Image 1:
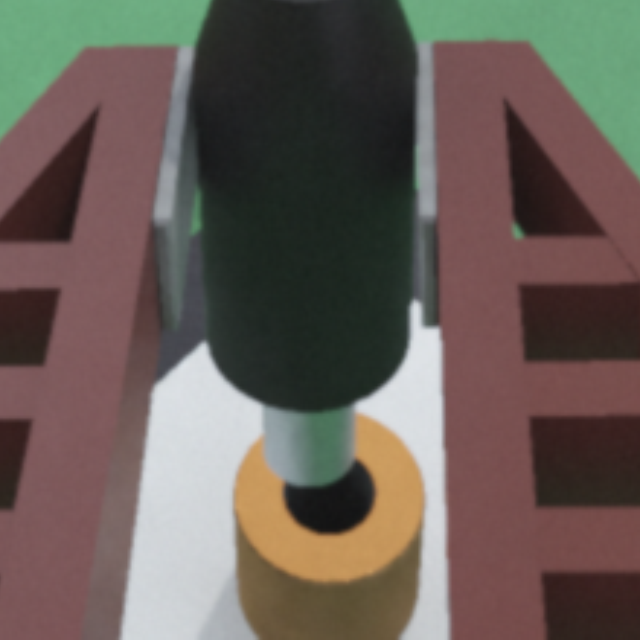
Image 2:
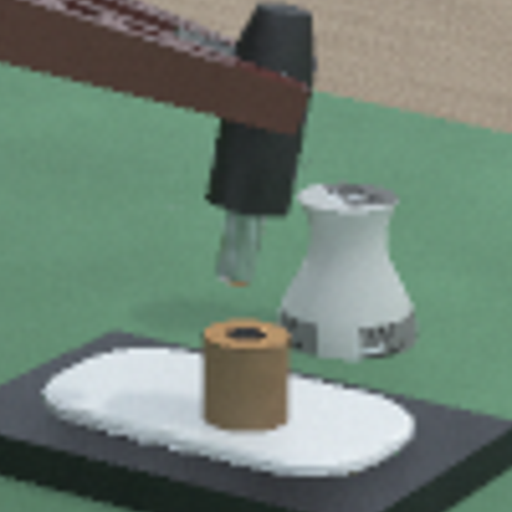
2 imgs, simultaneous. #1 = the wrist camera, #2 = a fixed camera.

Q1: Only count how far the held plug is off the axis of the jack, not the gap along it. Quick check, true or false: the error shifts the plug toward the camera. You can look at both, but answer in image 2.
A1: False
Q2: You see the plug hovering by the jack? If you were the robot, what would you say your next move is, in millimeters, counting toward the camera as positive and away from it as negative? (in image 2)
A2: +0.9 mm
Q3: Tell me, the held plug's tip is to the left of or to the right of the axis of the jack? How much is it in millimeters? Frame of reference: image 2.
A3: left, 1.8 mm
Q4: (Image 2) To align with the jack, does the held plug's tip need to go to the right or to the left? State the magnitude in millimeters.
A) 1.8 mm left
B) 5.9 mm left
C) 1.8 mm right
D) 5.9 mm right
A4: C
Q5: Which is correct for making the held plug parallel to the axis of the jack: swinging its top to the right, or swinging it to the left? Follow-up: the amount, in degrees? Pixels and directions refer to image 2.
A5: left, 10°
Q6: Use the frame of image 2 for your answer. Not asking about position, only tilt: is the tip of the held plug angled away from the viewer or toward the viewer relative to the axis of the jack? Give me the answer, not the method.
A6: toward
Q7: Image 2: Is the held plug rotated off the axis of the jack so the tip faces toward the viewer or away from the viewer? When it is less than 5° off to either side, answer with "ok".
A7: ok
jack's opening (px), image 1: [329, 492]
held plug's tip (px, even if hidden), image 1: [309, 457]
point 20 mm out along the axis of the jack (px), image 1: [331, 318]
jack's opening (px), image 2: [246, 334]
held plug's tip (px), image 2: [233, 281]
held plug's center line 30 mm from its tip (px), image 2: [272, 71]
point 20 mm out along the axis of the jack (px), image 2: [246, 194]
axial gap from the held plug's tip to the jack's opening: 7.2 mm
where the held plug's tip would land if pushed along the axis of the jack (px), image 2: [233, 332]
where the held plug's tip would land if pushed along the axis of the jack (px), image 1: [309, 515]
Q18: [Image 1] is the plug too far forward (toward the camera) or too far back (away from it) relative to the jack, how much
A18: too far forward, 1.6 mm
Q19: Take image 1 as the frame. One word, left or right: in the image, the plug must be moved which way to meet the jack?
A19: right
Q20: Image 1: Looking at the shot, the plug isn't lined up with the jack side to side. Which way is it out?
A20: Left
